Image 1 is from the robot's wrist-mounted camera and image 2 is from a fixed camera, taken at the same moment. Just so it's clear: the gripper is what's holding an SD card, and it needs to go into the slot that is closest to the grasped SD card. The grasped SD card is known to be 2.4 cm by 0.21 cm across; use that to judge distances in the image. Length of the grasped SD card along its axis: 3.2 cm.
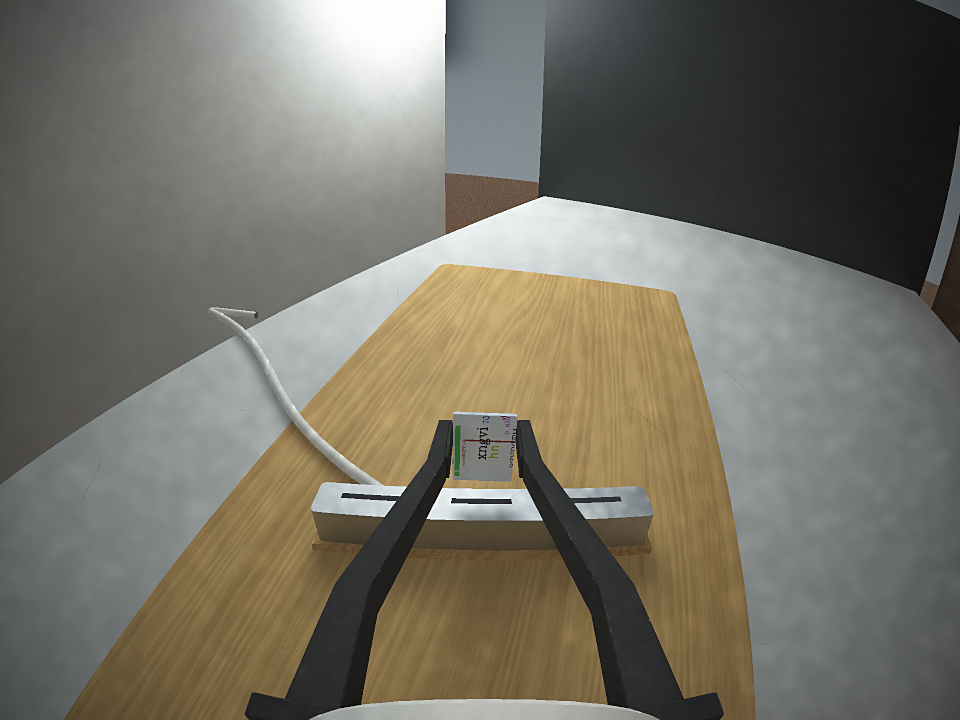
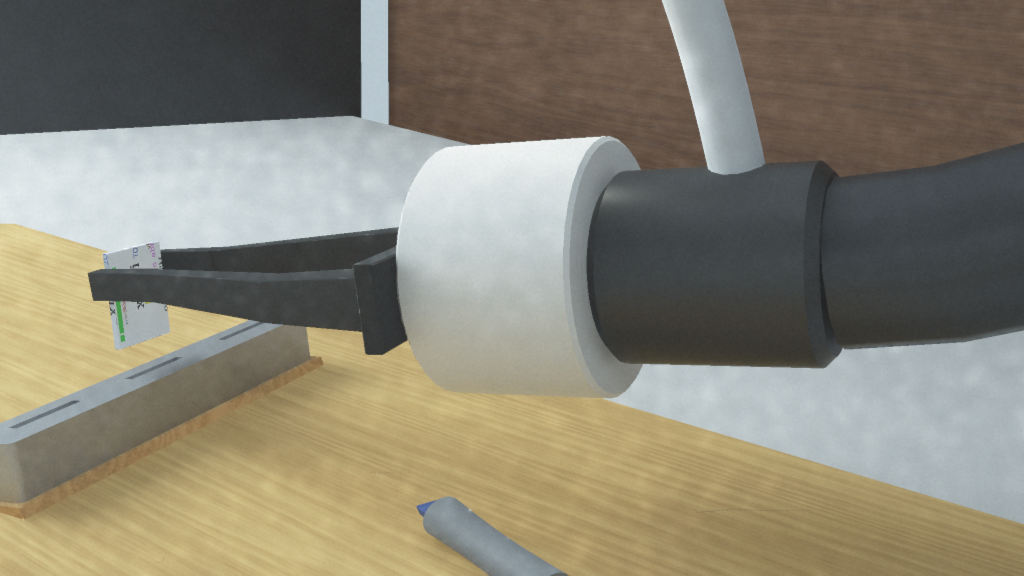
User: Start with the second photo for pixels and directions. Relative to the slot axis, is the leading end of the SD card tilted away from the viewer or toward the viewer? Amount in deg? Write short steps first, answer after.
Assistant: If it were straight, the SD card would be seen about 77° from end-on
It's seen about 78° from end-on
Its rear end leans 78 - 77 = 1° away from the viewer, so its leading end points toward the viewer
Answer: toward, 1 degree

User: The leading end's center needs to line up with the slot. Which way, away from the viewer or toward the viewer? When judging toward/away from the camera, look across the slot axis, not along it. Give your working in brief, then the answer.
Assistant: The second photo: leading end at (143,340), slot at (154,367)
The first photo: leading end at (481,479), slot at (481,501)
Let g be the gap along the axis, d the offset away from the second photo's camera, and s the offset to the right in the second photo
s ≈ -2.2 mm
In the second photo it looks 9.6 mm out along the axis: 0.97 g + 0.24 d = 9.6
In the first photo it looks 0.0 mm across the axis (right is positive): 0.71 d + 0.7 s = 0.0
Solving: g = 9.4 mm, d = 2.2 mm
Answer: toward

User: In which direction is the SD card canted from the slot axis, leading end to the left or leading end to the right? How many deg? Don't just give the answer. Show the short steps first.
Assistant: Leading end at (143,340)
30 mm back along its center line: (132,253)
If it were straight, that would be at (128,253)
The difference has a component of 3.6 px to the right
At about 3.17 px/mm, that's 3.6 / 3.17 = 1.1 mm
Its rear end leans asin(1.1 / 30) = 2° that way, so its leading end points to the left
Answer: left, 2 degrees
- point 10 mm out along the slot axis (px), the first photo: (481,482)
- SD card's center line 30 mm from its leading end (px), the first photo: (485,418)
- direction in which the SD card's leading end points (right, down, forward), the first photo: [-0.05, 0.90, 0.43]
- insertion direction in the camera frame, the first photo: [-0.02, 0.91, 0.41]
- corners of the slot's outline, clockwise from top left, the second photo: (124,378), (176,356), (183,357), (132,379)
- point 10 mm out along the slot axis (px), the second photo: (150,339)
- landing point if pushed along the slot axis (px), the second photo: (147,367)
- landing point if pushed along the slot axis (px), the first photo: (481,496)
